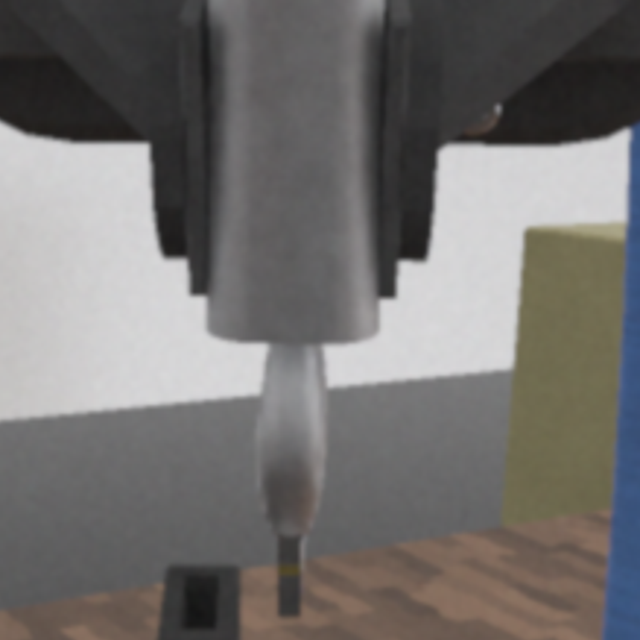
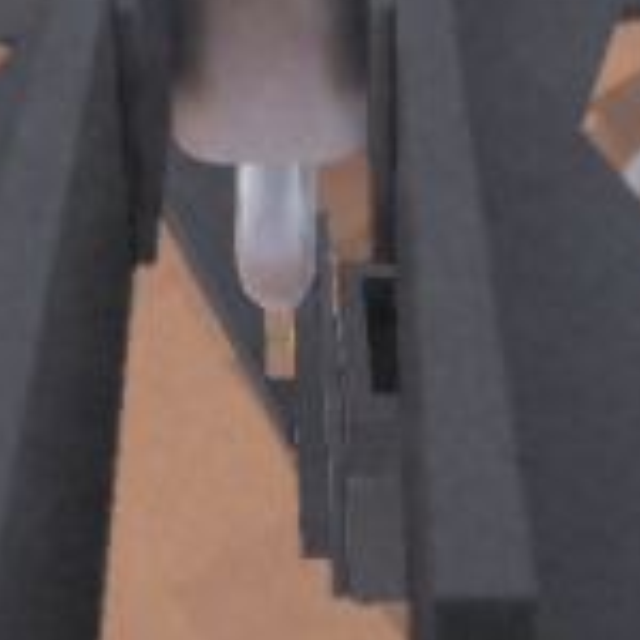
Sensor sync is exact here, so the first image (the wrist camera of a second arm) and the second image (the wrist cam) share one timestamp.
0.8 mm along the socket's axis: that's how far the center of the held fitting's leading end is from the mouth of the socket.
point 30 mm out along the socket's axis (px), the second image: [388, 7]
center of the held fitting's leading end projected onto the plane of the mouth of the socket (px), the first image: [290, 600]

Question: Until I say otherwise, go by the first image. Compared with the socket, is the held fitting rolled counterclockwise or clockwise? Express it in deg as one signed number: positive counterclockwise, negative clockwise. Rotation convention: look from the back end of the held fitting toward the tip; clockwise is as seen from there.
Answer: -3
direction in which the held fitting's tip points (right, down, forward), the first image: [0.00, 0.86, 0.52]
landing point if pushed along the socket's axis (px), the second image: [282, 334]
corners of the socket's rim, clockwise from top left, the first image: [185, 571], [219, 571], [216, 628], [180, 628]
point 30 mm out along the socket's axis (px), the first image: [192, 197]
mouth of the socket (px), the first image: [200, 598]
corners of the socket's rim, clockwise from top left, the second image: [361, 275], [400, 273], [413, 390], [372, 393]
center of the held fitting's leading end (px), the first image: [291, 590]
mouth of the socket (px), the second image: [387, 331]

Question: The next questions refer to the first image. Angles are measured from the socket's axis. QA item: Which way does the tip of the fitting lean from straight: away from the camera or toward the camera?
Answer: The tip leans 3° away from the camera.

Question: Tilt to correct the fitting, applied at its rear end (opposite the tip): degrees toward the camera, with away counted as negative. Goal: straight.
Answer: -3°
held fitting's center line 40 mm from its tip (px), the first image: [297, 24]
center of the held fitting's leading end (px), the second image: [282, 327]

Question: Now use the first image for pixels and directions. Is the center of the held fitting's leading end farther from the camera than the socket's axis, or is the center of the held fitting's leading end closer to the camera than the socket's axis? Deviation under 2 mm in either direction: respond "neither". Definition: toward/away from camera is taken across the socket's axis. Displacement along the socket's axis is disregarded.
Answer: neither
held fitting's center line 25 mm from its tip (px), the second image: [270, 49]

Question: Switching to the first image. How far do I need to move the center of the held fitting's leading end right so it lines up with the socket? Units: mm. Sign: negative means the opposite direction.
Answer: -7

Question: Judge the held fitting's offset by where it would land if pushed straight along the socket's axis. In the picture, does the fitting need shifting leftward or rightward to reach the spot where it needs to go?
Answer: It needs shifting leftward.
